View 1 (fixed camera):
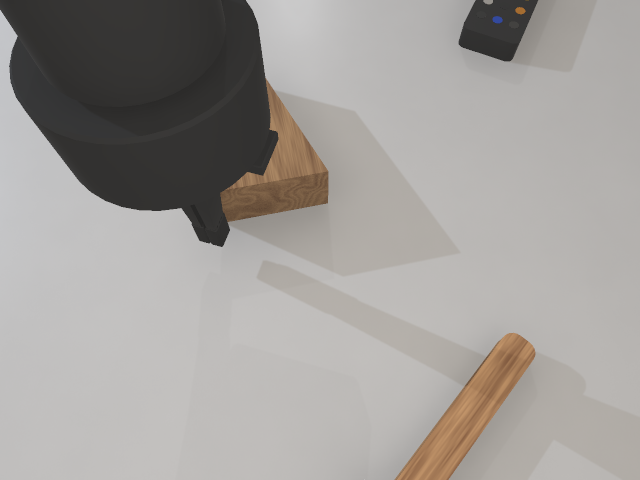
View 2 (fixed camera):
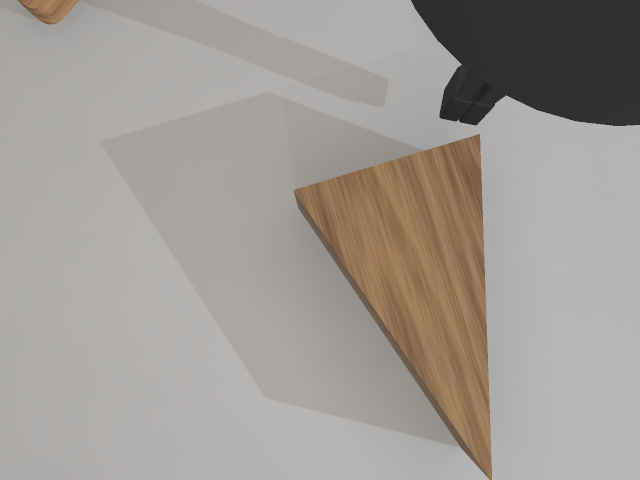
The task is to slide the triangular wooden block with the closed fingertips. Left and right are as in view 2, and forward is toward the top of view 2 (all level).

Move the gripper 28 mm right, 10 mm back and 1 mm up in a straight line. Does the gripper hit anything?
No
